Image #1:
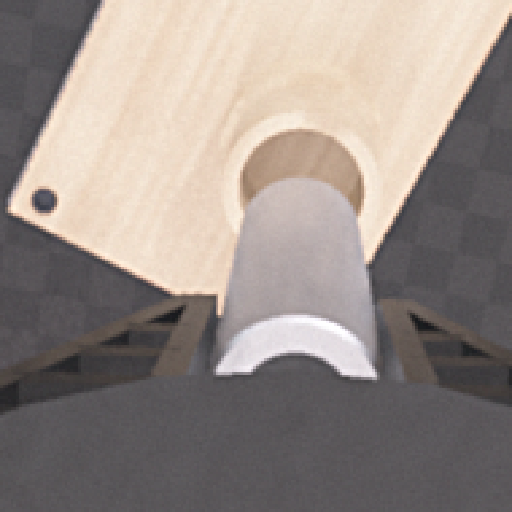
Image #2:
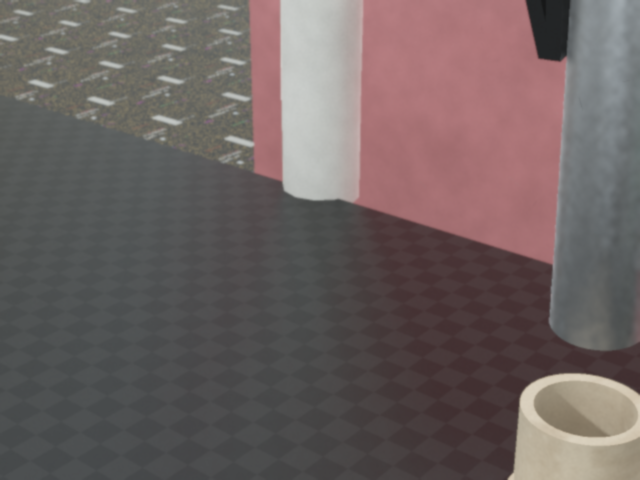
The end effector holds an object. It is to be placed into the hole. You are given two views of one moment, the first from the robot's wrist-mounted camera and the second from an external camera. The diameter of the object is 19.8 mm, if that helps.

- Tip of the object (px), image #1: (300, 238)
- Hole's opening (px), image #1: (301, 191)
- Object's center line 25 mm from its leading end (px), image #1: (299, 274)
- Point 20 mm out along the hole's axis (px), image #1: (300, 223)
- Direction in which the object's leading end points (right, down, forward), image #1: [-0.06, -0.34, 0.94]
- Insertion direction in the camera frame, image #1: [-0.05, -0.41, 0.91]
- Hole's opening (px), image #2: (585, 407)
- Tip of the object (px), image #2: (597, 323)
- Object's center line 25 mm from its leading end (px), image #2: (607, 217)
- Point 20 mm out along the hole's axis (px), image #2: (594, 326)
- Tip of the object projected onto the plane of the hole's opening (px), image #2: (588, 401)
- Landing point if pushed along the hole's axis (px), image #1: (301, 206)

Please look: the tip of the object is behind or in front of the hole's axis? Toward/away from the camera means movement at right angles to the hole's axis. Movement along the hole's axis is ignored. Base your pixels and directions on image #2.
Behind

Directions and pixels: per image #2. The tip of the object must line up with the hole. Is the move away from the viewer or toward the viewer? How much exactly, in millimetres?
2.6 mm toward

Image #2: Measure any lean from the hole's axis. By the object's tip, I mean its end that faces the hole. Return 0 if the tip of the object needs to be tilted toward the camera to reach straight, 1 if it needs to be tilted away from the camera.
0

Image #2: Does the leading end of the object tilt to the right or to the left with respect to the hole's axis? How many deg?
1° right

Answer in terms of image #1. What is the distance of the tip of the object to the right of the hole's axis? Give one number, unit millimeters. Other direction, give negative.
0.1
